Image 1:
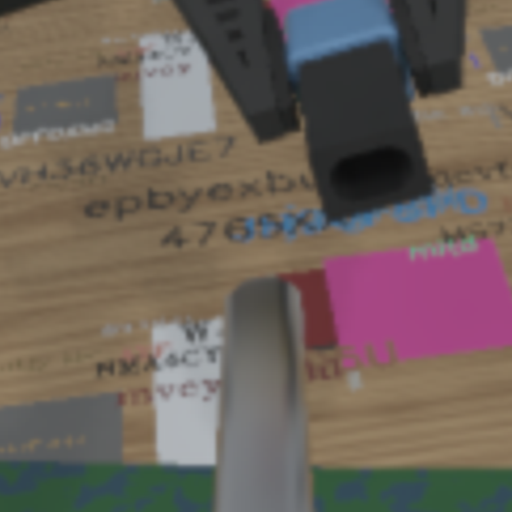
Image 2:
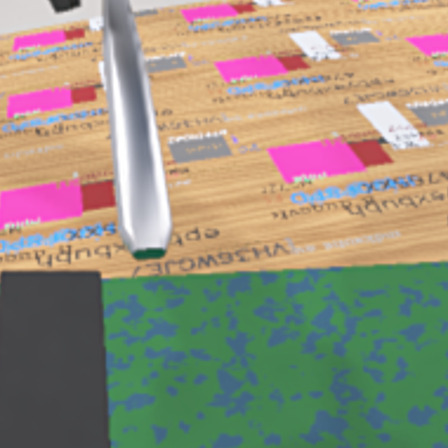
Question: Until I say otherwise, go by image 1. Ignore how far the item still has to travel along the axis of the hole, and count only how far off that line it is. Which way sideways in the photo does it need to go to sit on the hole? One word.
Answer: right
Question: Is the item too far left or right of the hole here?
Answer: left
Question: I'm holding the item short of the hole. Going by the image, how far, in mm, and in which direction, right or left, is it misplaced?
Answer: 13.1 mm, left
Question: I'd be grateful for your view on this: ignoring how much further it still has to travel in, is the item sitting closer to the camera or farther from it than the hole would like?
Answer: farther
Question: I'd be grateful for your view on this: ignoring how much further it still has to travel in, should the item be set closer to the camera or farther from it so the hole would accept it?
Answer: closer
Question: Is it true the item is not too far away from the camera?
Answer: No
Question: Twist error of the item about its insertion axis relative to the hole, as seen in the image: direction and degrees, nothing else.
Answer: clockwise 5°
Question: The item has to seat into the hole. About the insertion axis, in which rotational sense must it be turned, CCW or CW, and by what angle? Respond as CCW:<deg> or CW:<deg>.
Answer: CCW:5
